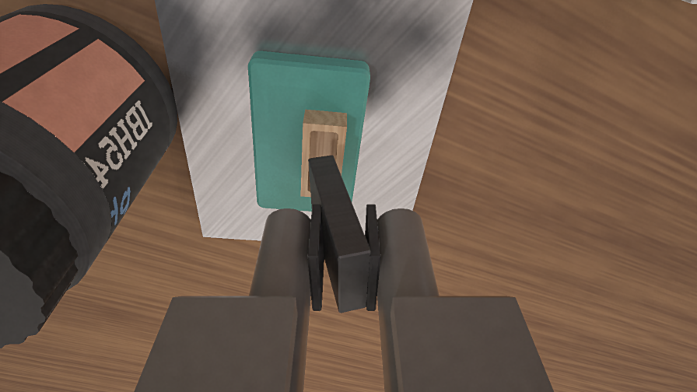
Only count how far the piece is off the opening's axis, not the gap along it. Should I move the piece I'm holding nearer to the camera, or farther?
I should move it nearer.

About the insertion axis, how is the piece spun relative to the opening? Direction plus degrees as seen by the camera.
CCW 5.6°

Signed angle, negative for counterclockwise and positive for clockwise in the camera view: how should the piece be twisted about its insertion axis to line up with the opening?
5.6°

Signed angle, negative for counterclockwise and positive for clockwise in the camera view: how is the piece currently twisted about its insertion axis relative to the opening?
-5.6°

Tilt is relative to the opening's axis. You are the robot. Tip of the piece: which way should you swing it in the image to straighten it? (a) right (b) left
a

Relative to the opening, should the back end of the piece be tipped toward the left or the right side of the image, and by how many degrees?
Toward the left side, 14.3 degrees
